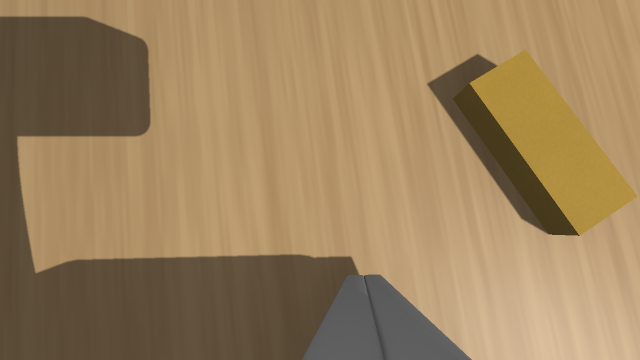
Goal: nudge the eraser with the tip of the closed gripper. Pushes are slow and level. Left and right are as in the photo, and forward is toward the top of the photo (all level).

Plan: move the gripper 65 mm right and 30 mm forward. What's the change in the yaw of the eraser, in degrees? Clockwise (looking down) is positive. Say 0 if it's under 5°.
-33

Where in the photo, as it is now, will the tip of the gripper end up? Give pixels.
(574, 181)

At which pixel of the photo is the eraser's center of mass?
(537, 143)

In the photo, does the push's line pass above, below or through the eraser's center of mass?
Below it

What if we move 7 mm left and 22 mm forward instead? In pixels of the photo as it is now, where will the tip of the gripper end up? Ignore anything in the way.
(336, 209)

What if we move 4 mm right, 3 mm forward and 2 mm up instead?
(377, 277)
